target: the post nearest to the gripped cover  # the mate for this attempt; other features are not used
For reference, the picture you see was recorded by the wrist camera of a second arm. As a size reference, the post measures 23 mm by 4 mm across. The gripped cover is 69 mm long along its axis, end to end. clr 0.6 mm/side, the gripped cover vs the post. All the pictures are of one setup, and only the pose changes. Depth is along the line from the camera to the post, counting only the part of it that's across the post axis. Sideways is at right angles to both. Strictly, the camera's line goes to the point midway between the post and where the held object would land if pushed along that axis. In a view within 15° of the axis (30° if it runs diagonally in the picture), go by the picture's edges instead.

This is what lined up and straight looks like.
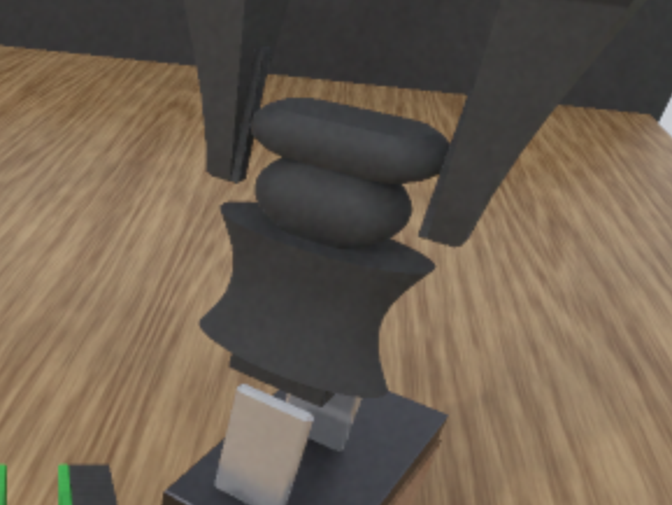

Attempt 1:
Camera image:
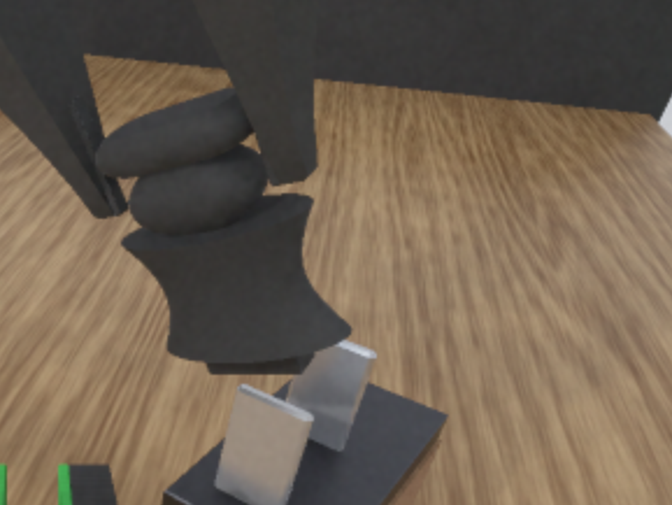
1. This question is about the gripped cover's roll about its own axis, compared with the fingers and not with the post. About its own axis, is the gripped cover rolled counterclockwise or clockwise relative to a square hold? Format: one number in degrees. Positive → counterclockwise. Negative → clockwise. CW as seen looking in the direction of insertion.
2

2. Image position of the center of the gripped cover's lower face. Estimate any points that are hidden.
(260, 365)

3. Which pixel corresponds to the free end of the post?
(275, 399)

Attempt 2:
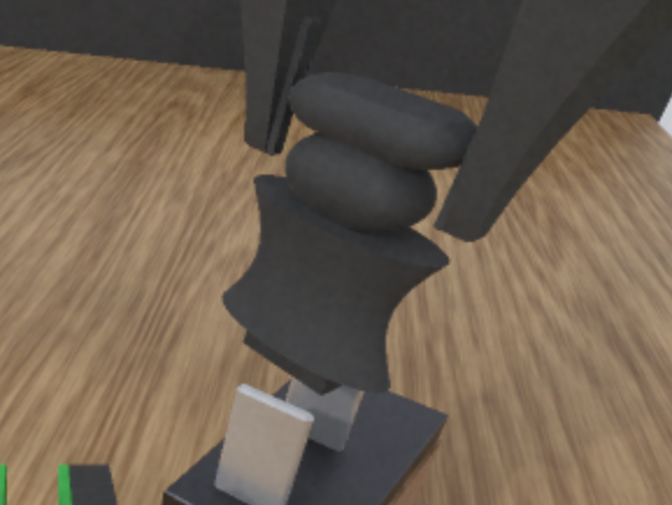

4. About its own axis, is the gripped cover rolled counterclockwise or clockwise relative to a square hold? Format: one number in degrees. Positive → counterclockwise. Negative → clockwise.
-2

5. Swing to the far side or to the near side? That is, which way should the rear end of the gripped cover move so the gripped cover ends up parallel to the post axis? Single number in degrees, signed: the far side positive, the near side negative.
0

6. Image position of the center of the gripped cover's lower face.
(290, 364)

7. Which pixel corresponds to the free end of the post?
(275, 399)

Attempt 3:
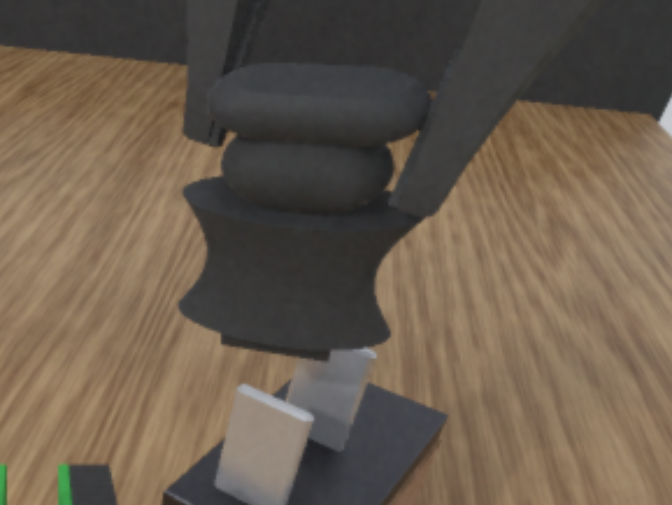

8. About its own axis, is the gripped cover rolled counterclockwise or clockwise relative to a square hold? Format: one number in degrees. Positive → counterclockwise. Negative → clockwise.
17

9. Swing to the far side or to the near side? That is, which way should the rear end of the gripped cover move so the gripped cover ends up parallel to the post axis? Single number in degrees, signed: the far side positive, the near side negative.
11

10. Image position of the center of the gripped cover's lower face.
(275, 343)

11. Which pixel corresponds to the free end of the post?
(275, 399)

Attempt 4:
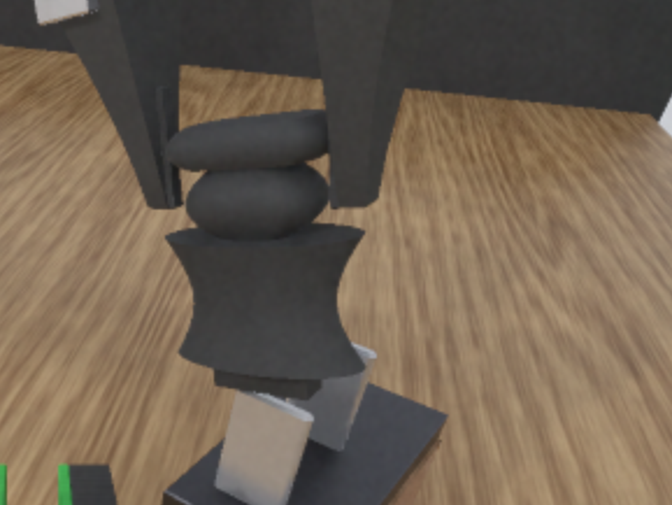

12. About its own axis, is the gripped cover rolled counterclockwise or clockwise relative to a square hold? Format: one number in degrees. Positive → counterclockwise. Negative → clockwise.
3

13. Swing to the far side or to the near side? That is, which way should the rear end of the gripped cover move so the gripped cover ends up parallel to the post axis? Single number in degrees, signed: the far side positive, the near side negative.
-7

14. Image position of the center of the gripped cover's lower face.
(266, 387)

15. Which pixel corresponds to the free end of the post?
(275, 399)

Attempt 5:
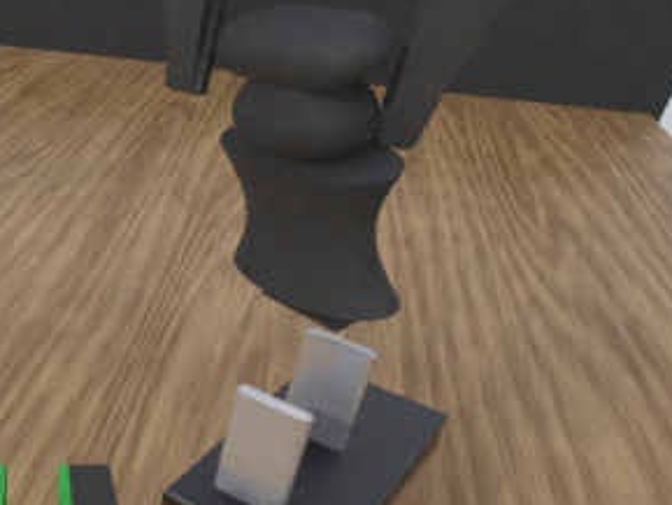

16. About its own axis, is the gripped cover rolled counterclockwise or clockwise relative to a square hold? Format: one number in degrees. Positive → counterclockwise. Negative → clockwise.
-28

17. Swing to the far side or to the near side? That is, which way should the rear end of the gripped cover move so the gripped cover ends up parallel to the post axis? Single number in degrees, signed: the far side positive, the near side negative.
8

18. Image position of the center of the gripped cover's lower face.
(310, 305)

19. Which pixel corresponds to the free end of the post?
(275, 399)

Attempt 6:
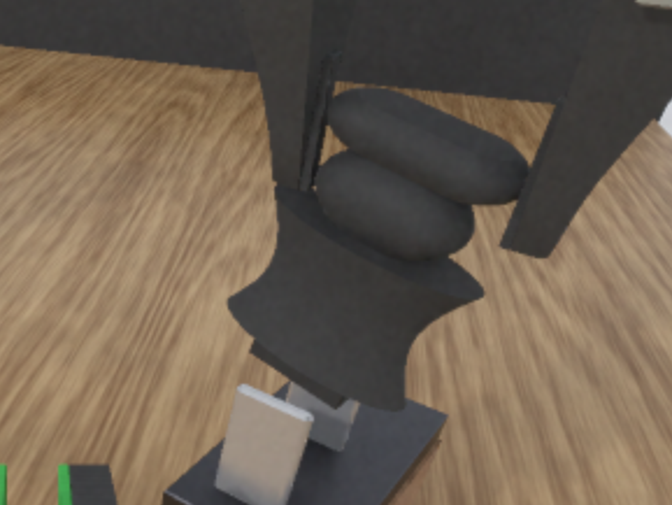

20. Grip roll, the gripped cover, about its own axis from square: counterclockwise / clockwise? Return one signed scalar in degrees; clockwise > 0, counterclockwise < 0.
3

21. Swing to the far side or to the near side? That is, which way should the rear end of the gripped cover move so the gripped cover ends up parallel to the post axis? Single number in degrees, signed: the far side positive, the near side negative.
4

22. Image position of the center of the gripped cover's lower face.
(298, 374)

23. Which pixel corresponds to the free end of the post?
(275, 399)

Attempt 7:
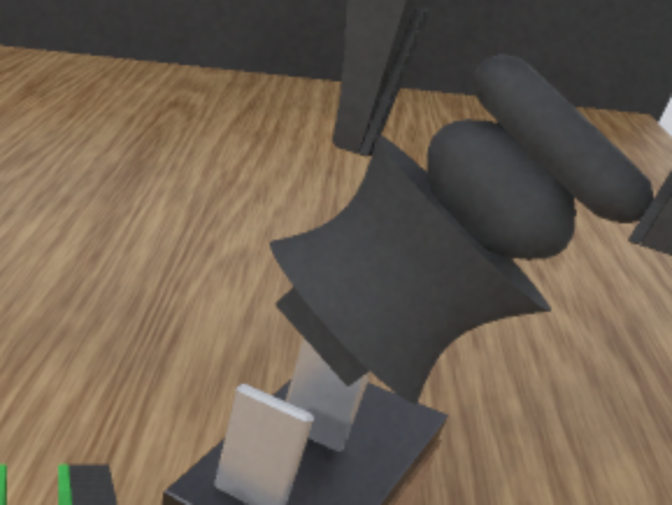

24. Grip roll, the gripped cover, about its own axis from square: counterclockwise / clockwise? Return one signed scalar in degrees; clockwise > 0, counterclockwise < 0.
-3

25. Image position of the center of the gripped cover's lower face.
(315, 342)

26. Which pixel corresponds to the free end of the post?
(275, 399)
